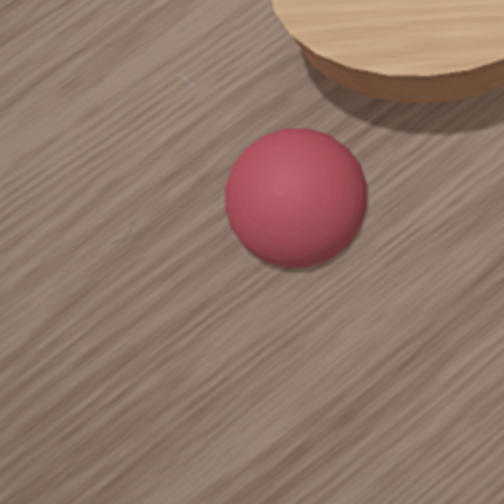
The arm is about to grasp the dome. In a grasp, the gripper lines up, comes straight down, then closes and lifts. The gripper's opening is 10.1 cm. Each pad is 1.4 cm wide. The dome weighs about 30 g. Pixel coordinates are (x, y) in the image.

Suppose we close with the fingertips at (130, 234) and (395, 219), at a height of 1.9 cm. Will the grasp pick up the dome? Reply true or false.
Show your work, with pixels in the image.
Way in: clear.
The fingers overlap it by 0.9 cm from their tips.
They meet a corner or a slope.
That's too steep for friction to hold.
Answer: false
